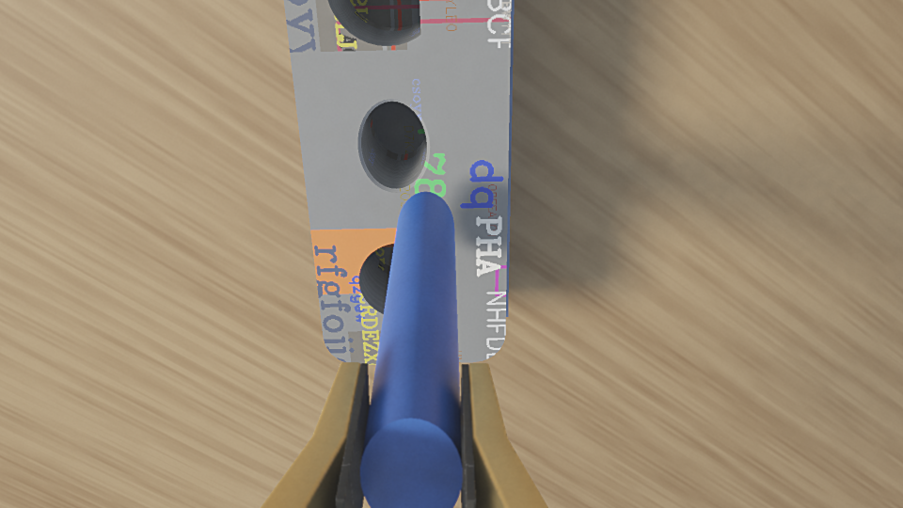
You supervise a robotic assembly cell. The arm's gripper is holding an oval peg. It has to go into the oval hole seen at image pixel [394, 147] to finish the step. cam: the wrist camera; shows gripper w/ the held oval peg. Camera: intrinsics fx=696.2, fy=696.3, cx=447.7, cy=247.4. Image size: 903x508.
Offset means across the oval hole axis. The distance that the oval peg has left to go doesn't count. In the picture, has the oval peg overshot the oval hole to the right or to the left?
It has overshot to the right.

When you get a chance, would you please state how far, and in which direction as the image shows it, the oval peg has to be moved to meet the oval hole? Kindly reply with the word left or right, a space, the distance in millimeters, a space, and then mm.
left 13.6 mm

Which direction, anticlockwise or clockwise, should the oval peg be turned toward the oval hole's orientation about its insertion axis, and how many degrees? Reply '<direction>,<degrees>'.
anticlockwise,2

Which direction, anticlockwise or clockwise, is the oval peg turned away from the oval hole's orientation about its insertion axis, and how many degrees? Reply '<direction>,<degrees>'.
clockwise,2

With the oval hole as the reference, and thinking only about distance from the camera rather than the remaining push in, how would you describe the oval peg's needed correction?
Closer to the camera
